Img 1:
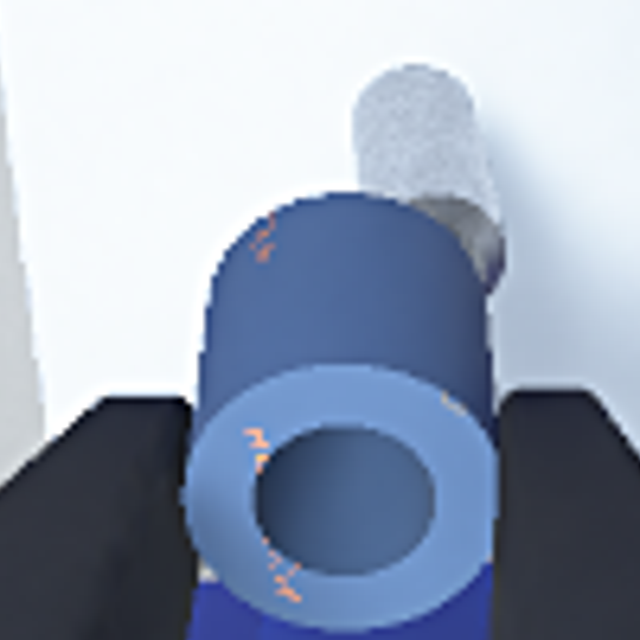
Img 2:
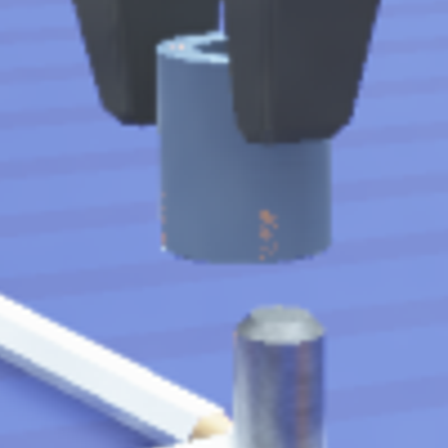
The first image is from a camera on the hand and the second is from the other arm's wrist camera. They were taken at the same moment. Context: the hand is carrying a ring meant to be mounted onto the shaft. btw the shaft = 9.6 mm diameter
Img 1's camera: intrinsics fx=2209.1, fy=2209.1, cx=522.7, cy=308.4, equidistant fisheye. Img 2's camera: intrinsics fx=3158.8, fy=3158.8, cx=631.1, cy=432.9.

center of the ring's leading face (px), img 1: [346, 315]
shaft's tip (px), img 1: [437, 269]
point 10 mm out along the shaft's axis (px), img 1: [449, 345]
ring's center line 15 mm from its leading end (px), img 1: [344, 443]
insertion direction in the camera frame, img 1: [-0.11, -0.49, 0.86]
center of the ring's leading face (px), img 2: [247, 245]
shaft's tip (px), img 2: [280, 314]
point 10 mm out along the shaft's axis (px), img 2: [281, 222]
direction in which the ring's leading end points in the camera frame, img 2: [-0.02, 0.96, 0.29]
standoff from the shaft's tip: 6 mm
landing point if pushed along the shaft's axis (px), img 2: [246, 299]
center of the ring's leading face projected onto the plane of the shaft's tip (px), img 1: [342, 271]
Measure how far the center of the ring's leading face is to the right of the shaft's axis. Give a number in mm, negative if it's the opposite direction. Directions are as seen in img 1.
-6
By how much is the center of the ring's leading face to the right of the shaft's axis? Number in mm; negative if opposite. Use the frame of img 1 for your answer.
-6
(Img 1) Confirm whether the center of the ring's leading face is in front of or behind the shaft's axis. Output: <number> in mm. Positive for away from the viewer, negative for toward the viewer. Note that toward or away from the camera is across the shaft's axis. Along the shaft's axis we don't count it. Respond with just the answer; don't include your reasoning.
-1
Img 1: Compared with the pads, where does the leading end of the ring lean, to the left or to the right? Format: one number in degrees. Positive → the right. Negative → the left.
-4
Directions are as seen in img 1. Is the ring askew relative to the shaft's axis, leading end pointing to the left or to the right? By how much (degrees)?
right, 3°
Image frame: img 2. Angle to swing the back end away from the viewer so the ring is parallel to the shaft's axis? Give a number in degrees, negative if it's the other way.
-2
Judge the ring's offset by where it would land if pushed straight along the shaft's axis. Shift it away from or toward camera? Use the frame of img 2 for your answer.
Toward
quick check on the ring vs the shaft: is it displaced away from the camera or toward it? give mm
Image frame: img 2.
away from the camera, 5 mm
